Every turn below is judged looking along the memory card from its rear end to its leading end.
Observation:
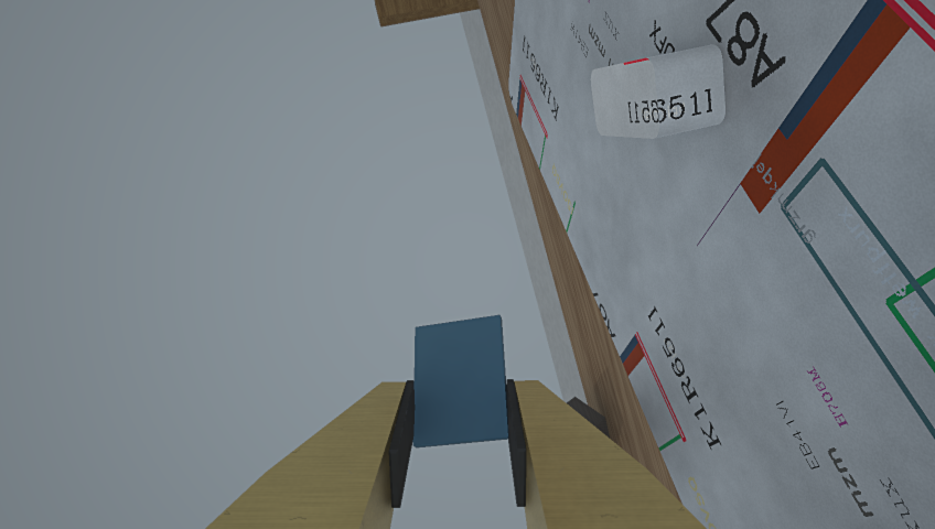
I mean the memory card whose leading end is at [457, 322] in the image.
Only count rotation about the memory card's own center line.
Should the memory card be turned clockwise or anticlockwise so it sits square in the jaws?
Clockwise
